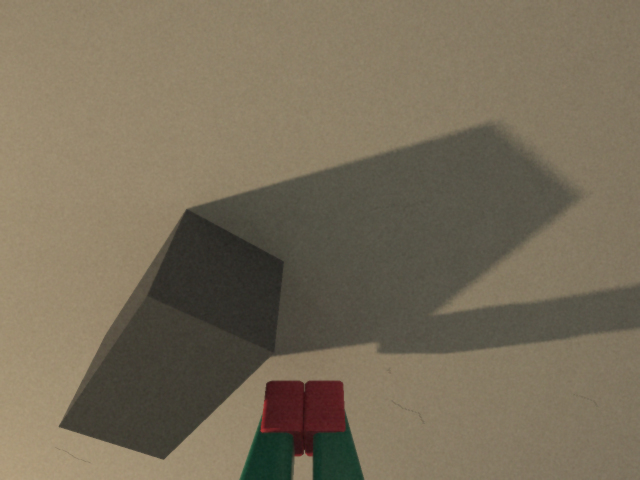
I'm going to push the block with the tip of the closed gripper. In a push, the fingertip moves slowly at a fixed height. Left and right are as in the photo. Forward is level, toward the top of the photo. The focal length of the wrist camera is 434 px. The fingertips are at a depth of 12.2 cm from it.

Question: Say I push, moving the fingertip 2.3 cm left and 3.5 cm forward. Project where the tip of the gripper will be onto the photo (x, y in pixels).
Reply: (204, 306)

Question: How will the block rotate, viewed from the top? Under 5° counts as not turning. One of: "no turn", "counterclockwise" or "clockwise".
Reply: counterclockwise

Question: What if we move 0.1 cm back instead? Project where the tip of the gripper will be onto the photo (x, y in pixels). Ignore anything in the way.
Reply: (305, 396)

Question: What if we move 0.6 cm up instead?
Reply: (304, 412)

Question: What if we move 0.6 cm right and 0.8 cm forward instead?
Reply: (328, 377)
